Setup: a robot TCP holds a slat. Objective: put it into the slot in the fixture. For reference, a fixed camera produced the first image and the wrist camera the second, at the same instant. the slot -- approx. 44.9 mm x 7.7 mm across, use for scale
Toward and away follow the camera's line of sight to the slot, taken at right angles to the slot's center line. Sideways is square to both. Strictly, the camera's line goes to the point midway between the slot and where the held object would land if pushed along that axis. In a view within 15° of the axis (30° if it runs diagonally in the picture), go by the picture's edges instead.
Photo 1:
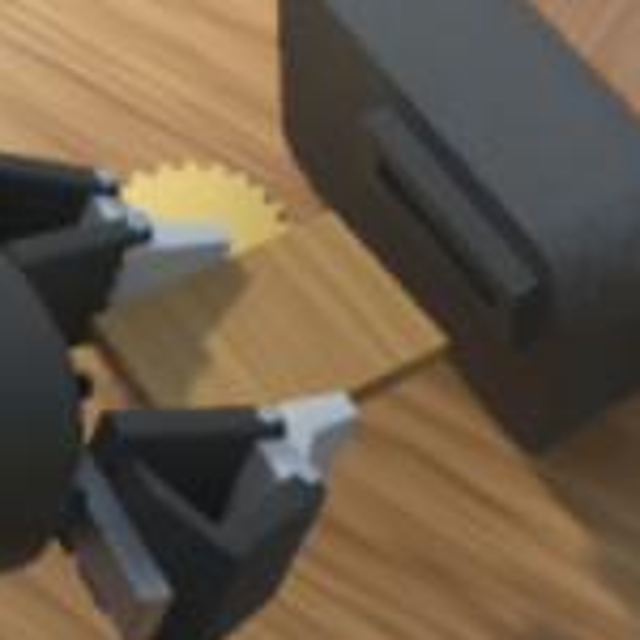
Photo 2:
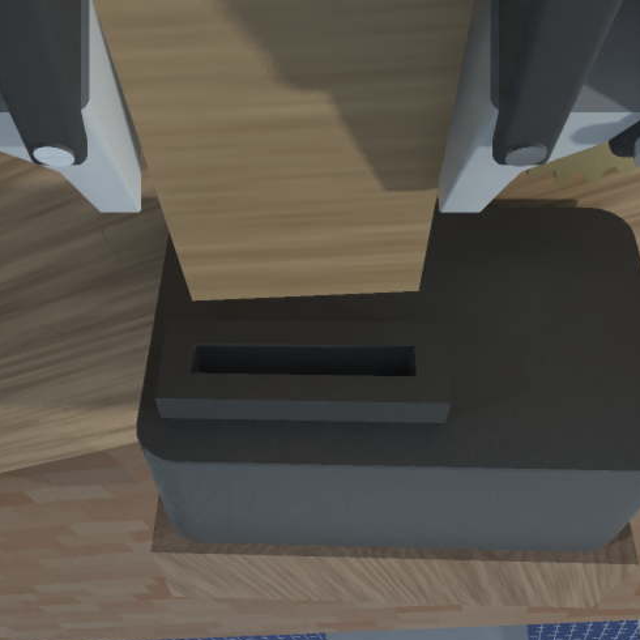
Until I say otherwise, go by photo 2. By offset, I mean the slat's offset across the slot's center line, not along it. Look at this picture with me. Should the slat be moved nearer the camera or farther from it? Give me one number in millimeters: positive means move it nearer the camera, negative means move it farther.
+9 mm
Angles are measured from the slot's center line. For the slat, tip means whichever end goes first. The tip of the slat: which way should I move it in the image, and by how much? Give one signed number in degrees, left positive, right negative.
2°
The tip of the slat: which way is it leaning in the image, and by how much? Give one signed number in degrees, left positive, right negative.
-2°
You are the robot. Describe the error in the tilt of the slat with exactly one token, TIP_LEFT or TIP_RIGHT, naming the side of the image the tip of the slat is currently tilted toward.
TIP_RIGHT
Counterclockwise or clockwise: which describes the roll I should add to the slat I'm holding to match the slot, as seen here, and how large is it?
Clockwise, 2°.
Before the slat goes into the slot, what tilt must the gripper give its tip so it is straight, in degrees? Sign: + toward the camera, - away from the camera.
+10°
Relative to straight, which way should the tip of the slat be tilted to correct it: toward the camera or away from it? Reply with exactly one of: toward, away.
toward
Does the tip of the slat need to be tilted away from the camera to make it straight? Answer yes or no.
no
